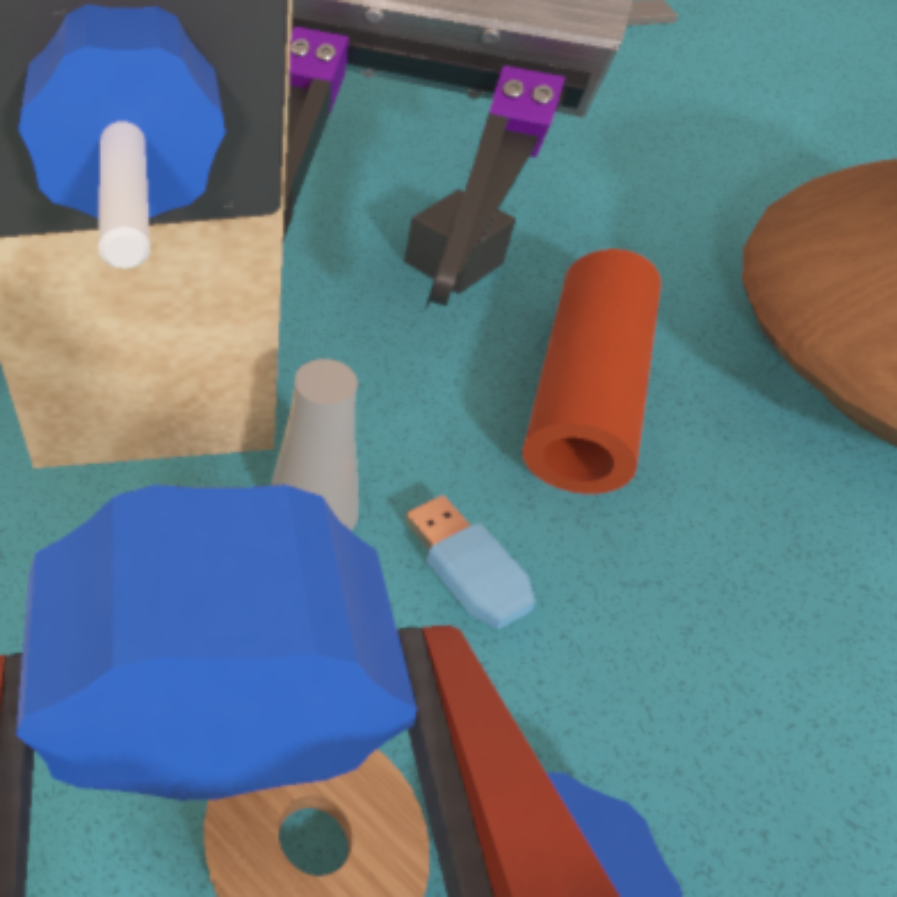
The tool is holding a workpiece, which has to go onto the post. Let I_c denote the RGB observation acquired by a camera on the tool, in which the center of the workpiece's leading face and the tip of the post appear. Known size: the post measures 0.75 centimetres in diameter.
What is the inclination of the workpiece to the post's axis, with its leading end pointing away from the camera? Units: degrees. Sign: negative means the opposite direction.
0
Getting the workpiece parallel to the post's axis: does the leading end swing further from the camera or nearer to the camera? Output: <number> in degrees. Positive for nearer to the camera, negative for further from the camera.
0
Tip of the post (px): x=124, y=252
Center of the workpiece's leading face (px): x=203, y=579
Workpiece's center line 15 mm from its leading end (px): x=215, y=729
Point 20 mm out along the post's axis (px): x=125, y=348
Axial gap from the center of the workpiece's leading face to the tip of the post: 54 mm
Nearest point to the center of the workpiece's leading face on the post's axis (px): x=129, y=585
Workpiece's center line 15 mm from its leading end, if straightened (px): x=215, y=729
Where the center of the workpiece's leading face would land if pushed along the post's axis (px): x=175, y=247
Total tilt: 0°
